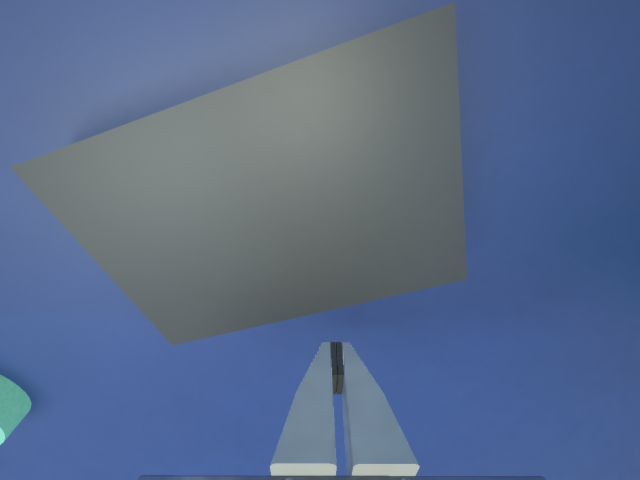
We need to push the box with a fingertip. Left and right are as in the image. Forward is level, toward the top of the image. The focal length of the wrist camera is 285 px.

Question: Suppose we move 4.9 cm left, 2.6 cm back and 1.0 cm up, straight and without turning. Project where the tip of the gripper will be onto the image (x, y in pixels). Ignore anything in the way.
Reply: (238, 401)

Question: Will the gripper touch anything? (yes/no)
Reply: no
